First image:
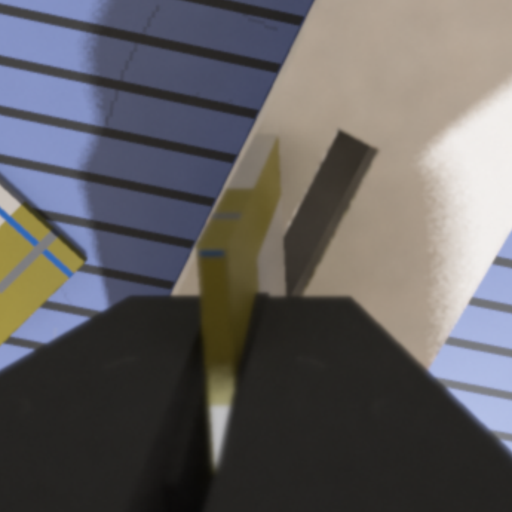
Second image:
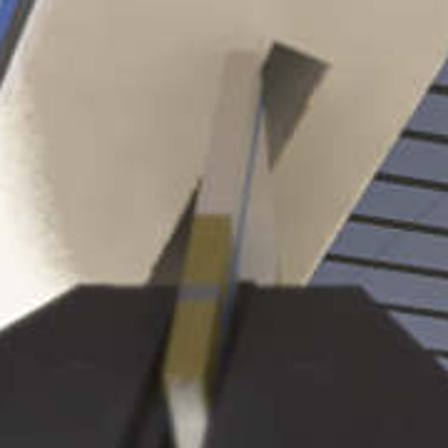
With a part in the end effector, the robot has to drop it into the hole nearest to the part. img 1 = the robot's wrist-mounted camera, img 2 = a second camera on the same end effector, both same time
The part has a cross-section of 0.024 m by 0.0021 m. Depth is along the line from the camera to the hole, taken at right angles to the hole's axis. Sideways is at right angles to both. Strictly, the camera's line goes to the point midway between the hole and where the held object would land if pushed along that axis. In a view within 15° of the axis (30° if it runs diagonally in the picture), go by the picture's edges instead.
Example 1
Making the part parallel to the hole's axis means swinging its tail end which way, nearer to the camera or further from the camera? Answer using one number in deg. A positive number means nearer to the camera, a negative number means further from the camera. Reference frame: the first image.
0
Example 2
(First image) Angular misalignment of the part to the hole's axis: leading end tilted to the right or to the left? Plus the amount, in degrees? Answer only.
left, 1 degree
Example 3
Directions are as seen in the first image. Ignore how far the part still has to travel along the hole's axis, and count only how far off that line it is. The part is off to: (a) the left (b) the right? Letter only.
a
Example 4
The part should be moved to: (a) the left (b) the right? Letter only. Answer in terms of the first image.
b
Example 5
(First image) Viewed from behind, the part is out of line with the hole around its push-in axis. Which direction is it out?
Counterclockwise
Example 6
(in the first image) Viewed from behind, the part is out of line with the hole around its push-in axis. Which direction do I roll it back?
Clockwise
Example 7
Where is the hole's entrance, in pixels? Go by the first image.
[296, 258]
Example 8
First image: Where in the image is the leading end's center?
[273, 258]
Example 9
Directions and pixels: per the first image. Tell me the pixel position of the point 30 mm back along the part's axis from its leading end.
[226, 395]
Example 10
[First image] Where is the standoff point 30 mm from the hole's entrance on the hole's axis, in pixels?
[252, 392]
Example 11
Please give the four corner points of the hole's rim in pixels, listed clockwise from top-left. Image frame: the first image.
[339, 130], [378, 150], [257, 377], [220, 359]
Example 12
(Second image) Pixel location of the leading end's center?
[257, 191]
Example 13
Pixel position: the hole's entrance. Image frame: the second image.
[227, 188]
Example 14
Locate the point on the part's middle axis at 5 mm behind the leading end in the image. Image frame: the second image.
[251, 234]
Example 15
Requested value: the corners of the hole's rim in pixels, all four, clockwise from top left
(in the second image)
[274, 42], [328, 66], [187, 315], [138, 297]
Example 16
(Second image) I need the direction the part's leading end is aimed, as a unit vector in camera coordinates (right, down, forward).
[-0.01, -0.68, 0.73]
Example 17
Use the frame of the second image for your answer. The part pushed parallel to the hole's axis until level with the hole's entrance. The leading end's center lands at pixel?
[257, 189]
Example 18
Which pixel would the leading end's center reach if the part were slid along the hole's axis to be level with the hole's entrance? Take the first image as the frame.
[273, 257]
